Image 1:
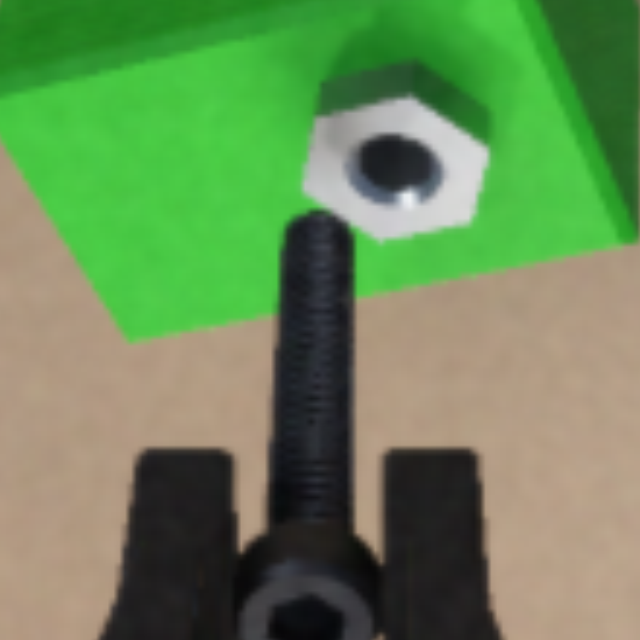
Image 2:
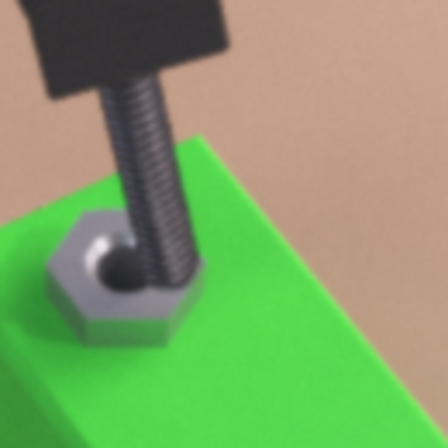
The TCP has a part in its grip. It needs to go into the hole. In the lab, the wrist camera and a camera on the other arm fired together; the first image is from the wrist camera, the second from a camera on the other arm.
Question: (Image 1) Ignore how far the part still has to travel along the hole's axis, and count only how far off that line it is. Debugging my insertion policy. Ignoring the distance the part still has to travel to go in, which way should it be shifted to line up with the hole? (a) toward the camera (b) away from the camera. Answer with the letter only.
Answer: a

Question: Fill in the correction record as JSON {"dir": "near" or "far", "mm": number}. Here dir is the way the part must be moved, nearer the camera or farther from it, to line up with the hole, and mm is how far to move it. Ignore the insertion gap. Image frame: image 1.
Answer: {"dir": "near", "mm": 4.0}

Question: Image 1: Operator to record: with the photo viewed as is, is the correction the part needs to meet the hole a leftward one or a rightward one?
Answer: Rightward

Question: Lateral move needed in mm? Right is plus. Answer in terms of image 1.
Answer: 5.1 mm

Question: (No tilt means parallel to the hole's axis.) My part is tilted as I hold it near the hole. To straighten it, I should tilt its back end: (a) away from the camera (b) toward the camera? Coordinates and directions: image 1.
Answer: a

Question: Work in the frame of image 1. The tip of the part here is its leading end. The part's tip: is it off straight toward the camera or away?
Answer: Away, by 11.9°.

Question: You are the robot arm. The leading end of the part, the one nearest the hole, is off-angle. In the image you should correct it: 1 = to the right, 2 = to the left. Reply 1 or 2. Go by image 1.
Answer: 1

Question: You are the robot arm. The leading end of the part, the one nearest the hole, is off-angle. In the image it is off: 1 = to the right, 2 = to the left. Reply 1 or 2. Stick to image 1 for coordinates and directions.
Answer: 2
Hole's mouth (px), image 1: [394, 170]
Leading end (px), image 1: [318, 238]
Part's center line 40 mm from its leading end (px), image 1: [307, 598]
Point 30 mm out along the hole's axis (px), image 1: [352, 471]
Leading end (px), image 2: [172, 271]
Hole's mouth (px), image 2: [125, 263]
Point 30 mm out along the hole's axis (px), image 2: [138, 45]
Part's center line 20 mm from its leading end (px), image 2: [136, 119]
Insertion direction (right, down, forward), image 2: [0.02, 0.46, 0.89]
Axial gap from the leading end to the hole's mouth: 4.8 mm
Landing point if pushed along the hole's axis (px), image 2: [169, 302]
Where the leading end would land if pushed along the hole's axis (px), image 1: [325, 196]
